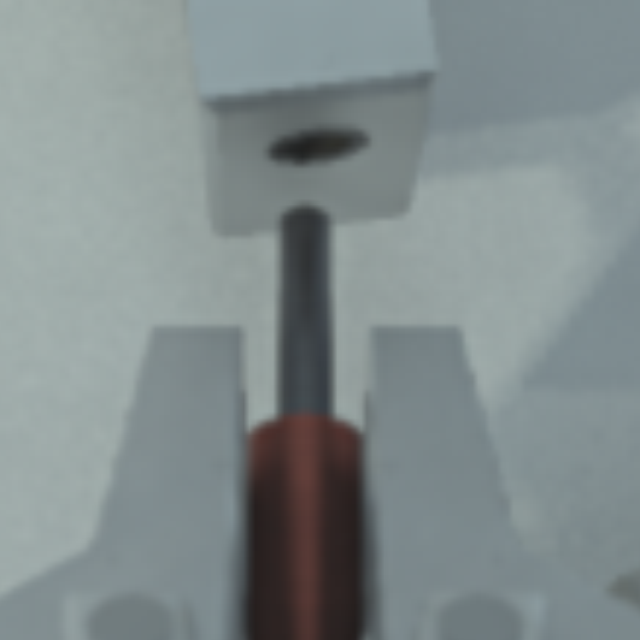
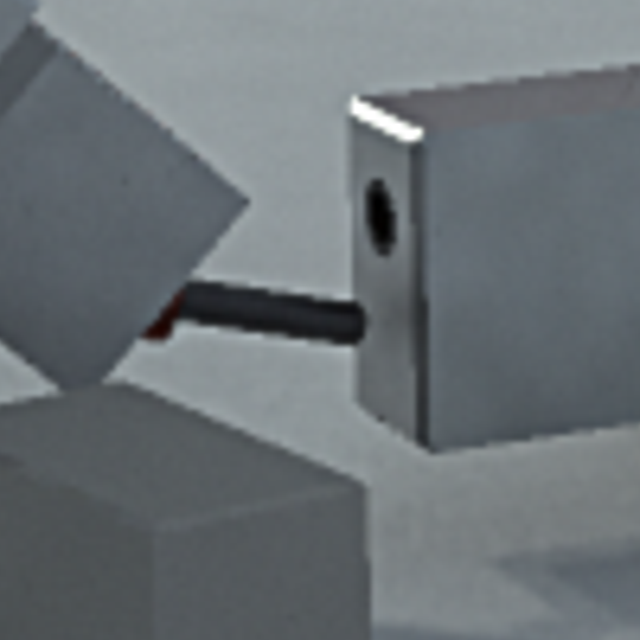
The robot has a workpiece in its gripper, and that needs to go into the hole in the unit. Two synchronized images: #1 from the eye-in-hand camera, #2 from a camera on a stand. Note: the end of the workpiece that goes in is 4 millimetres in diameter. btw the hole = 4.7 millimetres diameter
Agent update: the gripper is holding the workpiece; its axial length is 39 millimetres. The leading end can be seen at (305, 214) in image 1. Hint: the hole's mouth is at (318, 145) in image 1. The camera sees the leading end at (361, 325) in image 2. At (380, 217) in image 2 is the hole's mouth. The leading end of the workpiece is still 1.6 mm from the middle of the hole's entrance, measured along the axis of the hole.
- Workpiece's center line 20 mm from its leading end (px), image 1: (305, 465)
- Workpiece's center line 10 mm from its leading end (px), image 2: (255, 310)
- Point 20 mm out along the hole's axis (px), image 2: (170, 244)
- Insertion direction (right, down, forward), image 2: [0.92, -0.08, 0.38]
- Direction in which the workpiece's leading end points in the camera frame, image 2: [0.95, 0.17, 0.28]
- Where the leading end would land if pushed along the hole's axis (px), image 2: (378, 323)
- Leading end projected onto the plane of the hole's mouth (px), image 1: (302, 193)

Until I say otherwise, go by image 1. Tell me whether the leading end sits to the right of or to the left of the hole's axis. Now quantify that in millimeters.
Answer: 1.6 mm left

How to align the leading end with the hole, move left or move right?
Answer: Right

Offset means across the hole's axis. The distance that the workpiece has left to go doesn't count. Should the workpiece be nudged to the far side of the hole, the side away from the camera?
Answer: No

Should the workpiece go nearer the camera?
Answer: Yes

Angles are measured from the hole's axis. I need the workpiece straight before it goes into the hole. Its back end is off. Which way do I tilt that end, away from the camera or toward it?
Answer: Away from the camera.

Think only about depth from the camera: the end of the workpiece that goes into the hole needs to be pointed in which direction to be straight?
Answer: Toward the camera

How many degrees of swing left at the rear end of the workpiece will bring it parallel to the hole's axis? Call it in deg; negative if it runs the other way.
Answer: -6.6
